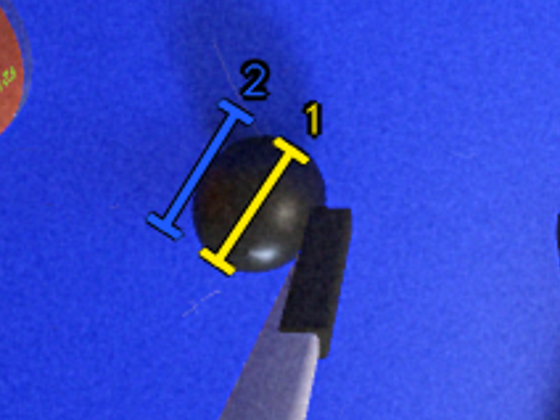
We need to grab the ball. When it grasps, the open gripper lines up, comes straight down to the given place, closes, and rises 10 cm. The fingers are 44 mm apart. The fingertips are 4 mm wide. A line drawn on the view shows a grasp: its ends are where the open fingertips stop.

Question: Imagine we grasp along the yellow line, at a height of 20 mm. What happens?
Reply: It's held firmly, and lifts cleanly.
